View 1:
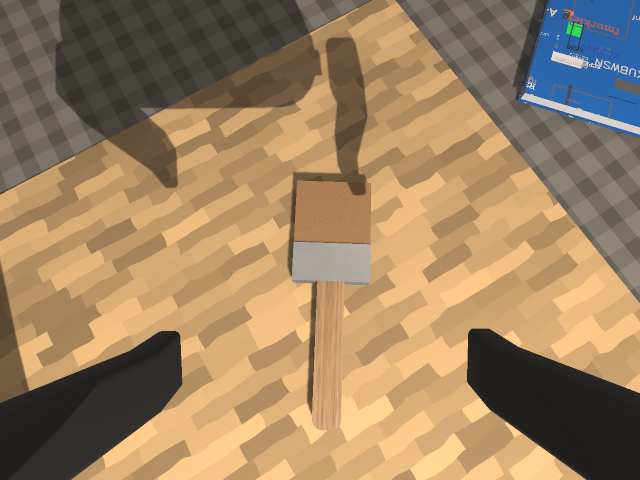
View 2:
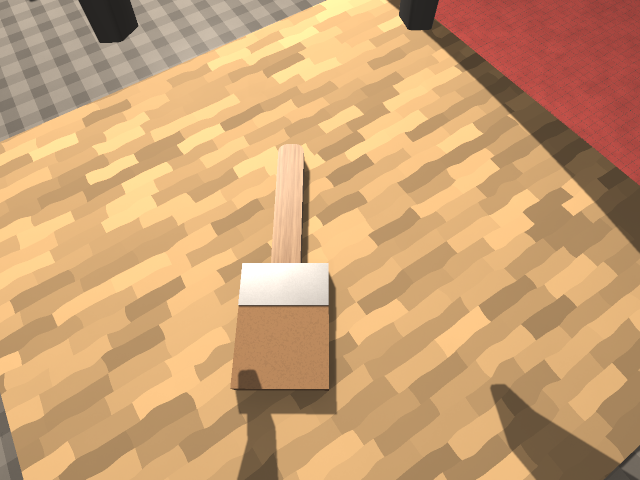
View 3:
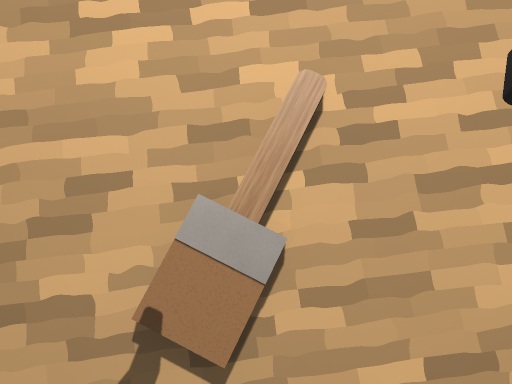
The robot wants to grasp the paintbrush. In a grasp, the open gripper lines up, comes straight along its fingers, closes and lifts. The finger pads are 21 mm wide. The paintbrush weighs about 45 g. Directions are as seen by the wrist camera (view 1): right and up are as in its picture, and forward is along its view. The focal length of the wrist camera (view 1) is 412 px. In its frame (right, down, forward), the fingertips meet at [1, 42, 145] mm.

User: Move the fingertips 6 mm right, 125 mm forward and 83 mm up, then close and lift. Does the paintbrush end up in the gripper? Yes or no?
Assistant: No

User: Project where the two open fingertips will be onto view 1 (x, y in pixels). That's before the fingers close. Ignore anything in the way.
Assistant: [254, 178] and [408, 177]

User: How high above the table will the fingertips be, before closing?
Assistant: 32 mm

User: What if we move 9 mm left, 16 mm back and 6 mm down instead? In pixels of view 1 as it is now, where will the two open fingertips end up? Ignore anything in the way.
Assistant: [135, 394] and [456, 392]

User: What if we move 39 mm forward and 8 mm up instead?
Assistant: [210, 316] and [436, 314]
